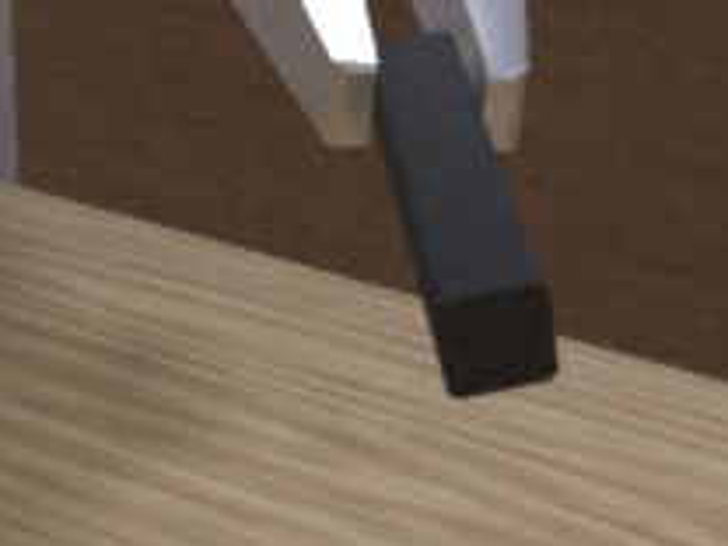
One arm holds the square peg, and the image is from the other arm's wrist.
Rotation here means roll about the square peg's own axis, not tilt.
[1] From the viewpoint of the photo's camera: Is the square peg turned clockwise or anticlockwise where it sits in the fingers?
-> Anticlockwise

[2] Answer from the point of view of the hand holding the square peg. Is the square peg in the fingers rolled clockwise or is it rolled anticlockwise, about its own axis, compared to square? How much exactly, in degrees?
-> Clockwise, 15.5°

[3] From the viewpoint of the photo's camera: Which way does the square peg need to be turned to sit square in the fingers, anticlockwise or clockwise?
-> Clockwise

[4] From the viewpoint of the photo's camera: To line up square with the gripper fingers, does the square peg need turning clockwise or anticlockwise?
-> Clockwise

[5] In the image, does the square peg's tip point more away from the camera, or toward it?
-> Toward
